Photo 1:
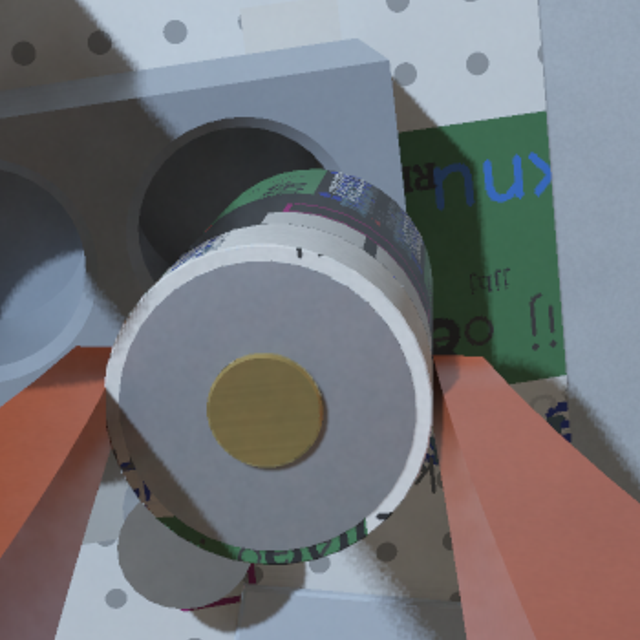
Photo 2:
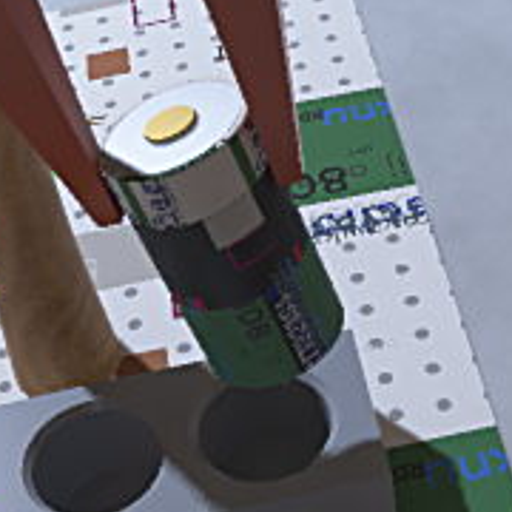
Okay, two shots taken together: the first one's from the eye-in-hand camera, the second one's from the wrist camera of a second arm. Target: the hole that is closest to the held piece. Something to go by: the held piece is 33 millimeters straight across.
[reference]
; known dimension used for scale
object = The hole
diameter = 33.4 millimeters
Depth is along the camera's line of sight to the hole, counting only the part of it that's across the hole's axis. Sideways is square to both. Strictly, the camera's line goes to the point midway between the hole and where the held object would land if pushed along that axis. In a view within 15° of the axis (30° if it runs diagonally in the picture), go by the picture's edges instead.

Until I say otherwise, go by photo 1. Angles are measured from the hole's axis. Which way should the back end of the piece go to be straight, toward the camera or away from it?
Away from the camera, by 10.2°.
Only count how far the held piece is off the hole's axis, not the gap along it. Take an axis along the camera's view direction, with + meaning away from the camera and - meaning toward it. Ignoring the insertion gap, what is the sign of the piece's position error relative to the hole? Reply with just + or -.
+
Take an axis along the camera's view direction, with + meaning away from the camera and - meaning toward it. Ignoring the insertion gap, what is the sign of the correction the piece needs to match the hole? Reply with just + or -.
-
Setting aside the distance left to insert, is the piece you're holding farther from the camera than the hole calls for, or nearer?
Farther
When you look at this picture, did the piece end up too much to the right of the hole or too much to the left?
right
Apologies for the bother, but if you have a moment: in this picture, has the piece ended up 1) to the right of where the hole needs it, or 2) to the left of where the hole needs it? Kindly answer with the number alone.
1
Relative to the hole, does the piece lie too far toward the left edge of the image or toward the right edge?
It lies too far toward the right edge.
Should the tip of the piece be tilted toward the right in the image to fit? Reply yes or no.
no
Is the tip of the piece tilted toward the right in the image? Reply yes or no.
yes
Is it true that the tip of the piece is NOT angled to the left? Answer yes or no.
yes
